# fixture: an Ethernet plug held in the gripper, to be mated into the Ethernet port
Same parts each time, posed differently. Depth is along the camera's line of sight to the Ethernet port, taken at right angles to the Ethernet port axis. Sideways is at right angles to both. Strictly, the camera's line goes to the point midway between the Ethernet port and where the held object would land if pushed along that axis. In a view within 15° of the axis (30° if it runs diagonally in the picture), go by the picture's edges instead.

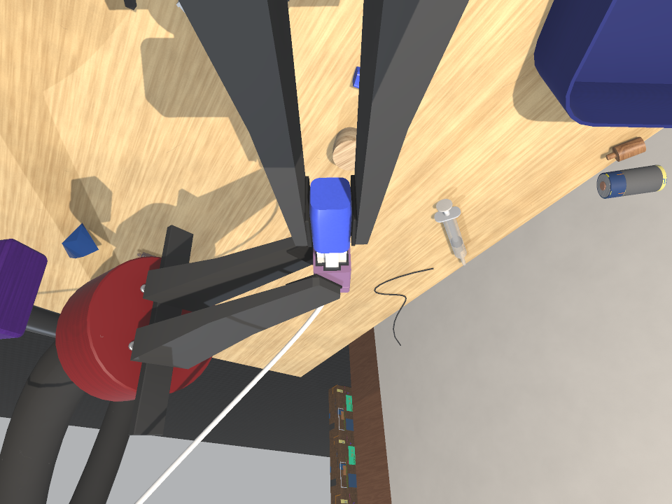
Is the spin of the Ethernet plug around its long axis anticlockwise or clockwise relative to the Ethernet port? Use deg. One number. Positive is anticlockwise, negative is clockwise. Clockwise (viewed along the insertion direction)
0
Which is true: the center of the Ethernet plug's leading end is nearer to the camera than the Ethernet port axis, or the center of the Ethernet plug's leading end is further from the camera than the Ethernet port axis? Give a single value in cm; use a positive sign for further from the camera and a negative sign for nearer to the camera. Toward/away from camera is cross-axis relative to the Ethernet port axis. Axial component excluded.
0.0
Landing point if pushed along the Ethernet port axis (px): (331, 256)
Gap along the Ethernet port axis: 0.1 cm

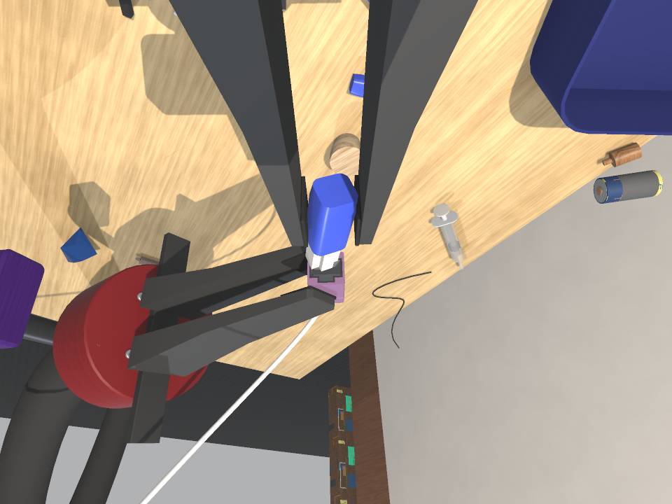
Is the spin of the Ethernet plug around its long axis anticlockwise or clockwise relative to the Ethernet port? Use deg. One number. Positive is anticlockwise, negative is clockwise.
22
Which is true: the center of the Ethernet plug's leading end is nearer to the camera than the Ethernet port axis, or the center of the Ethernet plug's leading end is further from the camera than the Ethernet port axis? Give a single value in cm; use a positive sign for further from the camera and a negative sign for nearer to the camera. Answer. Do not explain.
0.2
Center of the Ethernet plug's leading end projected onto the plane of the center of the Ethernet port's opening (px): (321, 263)
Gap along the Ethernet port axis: 0.4 cm

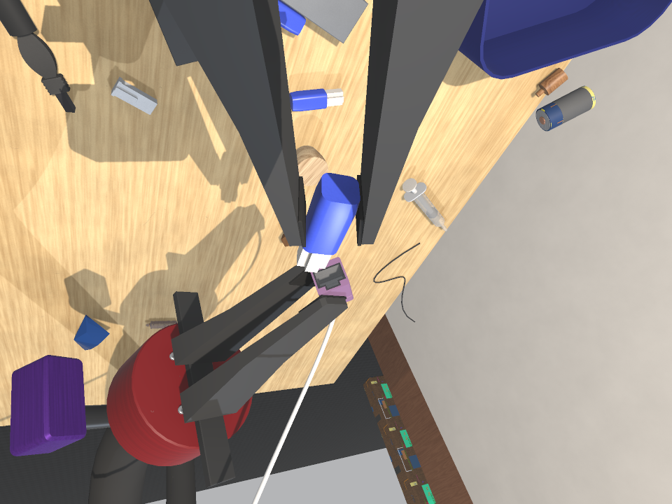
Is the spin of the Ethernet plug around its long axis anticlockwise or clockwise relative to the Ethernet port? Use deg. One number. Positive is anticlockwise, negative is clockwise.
-18
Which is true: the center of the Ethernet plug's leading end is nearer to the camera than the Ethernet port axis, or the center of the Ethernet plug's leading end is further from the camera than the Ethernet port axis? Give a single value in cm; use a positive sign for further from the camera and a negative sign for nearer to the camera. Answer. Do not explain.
-0.2
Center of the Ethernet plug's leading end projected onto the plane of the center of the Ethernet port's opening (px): (321, 283)
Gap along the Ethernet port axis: 2.6 cm

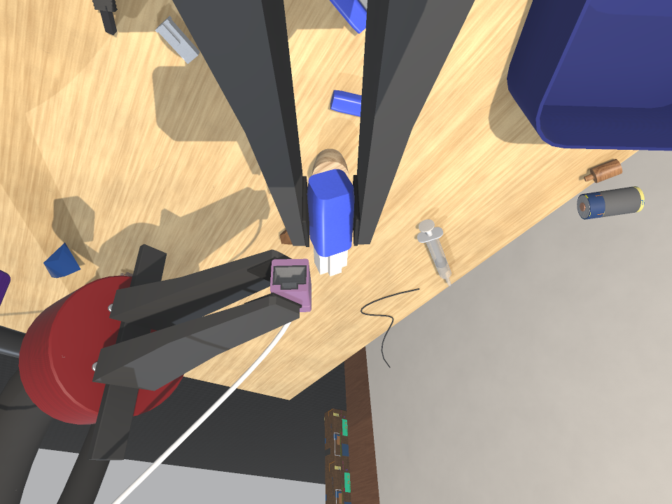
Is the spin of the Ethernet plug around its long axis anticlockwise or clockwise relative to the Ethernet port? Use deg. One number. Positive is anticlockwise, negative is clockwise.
21
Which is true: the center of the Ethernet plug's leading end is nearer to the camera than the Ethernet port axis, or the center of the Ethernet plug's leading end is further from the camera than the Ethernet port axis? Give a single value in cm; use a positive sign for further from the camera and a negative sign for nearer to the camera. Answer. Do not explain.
0.0
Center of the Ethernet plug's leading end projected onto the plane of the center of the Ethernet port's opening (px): (330, 268)
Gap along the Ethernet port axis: 0.4 cm
